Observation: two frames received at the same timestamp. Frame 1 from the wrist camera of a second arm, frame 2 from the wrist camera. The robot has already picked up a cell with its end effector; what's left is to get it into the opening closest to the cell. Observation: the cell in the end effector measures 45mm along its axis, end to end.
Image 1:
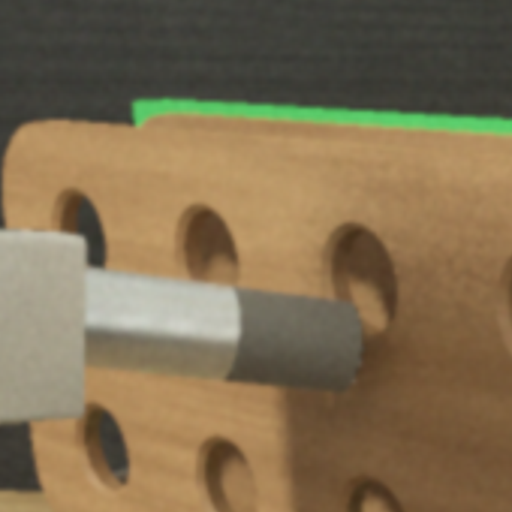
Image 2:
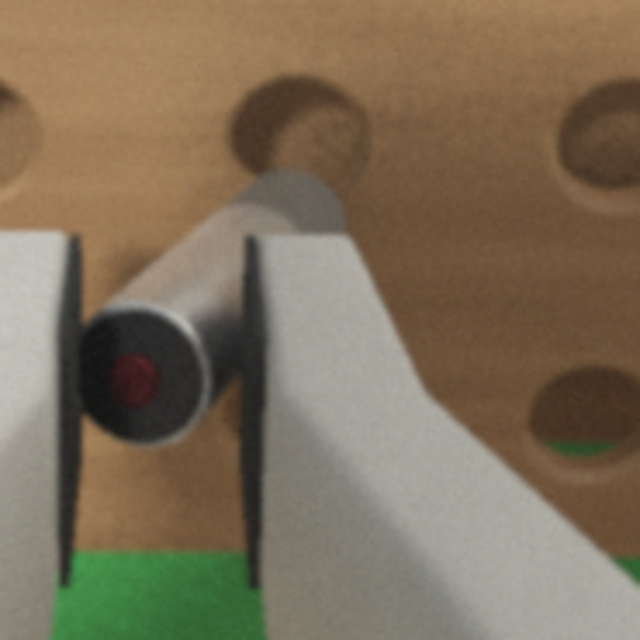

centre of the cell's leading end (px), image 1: [346, 347]
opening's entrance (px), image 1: [358, 282]
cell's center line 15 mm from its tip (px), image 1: [217, 332]
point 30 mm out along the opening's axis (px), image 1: [124, 320]
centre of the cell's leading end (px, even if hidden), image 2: [290, 225]
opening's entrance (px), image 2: [296, 144]
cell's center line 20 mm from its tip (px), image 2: [231, 283]
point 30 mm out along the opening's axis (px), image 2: [321, 313]
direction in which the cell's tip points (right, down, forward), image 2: [0.31, -0.18, 0.93]
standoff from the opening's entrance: 1.9 mm
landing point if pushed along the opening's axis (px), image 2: [289, 215]
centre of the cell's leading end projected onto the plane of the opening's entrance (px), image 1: [359, 345]
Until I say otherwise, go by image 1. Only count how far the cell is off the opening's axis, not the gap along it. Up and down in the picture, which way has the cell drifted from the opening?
Down
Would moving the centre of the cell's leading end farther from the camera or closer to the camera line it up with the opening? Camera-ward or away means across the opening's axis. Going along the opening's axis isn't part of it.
closer
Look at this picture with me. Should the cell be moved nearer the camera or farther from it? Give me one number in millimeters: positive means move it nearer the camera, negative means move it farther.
+1.9 mm
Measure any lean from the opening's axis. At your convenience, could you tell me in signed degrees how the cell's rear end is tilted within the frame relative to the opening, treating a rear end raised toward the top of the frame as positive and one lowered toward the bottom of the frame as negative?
+16°
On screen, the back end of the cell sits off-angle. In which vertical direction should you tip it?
Down
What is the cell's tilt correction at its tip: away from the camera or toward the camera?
The tip needs 15° away from the camera.
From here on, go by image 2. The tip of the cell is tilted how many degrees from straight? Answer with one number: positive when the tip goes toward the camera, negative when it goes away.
-16°
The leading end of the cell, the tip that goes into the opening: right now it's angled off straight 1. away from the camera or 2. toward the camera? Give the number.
1
